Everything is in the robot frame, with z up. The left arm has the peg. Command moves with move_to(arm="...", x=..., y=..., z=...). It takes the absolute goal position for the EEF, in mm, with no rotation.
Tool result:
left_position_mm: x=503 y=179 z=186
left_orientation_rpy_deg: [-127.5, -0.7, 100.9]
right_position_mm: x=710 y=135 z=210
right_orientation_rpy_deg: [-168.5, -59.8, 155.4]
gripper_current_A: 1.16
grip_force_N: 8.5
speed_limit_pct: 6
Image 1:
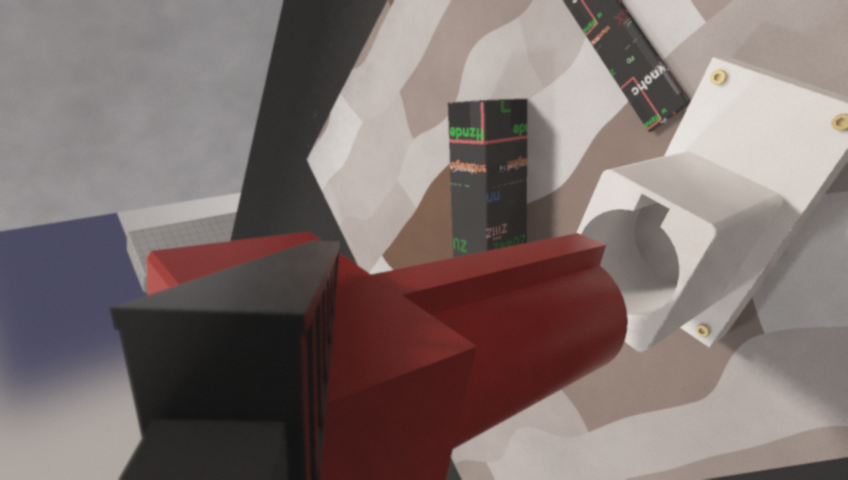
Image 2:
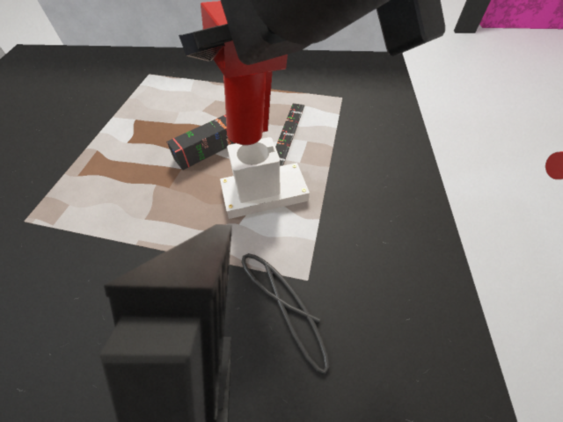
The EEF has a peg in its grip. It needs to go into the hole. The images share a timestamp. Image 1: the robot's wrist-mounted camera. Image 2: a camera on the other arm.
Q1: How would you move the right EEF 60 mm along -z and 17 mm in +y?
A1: move_to(arm="right", x=710, y=152, z=150)
